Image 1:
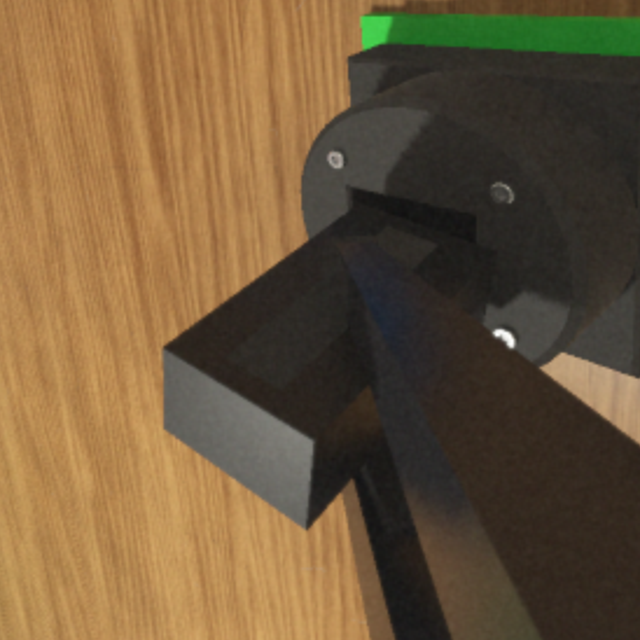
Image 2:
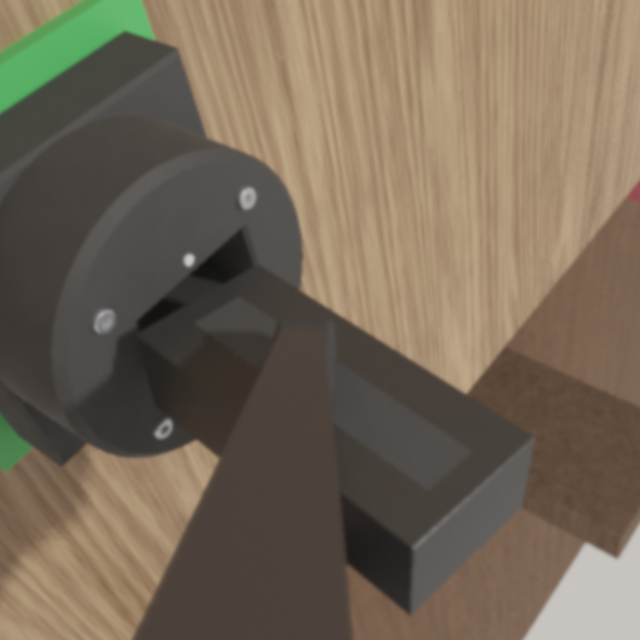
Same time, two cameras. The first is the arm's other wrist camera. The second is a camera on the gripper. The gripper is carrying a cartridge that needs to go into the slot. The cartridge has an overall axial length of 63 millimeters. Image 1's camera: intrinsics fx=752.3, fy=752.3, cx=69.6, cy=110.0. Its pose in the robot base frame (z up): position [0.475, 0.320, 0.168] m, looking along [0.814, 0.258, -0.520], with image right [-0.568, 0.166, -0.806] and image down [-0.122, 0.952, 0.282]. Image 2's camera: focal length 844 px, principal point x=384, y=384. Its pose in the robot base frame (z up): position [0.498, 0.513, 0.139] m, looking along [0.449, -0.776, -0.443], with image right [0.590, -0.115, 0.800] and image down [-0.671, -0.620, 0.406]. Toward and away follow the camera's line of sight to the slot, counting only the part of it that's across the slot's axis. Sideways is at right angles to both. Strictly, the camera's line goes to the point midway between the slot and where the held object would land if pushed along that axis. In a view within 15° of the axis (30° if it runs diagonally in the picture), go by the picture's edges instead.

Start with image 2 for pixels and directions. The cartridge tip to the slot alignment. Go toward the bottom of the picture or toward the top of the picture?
up
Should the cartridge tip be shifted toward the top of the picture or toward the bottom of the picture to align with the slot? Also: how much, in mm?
up, 4.4 mm
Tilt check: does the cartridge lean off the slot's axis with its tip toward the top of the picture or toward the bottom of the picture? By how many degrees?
up, 6 degrees
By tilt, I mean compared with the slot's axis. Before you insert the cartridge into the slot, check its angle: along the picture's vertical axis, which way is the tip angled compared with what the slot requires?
Up
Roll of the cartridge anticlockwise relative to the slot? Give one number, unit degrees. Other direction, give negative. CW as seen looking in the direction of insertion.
-10
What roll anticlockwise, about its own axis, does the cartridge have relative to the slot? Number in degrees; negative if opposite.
-10
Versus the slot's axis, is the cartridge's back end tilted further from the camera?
no
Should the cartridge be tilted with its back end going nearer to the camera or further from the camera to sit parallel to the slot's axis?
further
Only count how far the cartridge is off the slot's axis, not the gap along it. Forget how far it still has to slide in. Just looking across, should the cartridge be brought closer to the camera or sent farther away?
farther away
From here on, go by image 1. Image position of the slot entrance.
x=409, y=240
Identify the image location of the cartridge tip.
x=419, y=262
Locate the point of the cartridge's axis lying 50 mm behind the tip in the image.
x=279, y=389
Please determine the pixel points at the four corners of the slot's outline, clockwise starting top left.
x=348, y=188, x=473, y=217, x=476, y=299, x=354, y=259
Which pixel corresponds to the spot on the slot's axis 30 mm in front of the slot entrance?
x=320, y=298
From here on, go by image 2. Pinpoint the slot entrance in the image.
x=207, y=307
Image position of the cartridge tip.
x=206, y=334
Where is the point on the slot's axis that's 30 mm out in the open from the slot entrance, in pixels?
x=327, y=370
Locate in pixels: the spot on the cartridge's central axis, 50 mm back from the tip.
x=407, y=478
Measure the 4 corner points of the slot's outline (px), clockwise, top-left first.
x=138, y=322, x=244, y=228, x=265, y=295, x=170, y=385
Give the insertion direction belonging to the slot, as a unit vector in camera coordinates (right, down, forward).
[-0.80, -0.41, 0.44]
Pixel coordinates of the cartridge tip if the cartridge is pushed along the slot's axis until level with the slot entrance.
x=185, y=322
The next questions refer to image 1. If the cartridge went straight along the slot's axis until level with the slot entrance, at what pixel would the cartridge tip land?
x=434, y=251
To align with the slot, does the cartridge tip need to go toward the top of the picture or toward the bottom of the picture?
up
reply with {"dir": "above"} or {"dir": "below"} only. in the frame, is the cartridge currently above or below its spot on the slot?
{"dir": "below"}
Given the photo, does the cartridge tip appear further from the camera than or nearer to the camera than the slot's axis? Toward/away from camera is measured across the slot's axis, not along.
nearer
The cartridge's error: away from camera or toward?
Toward the camera.
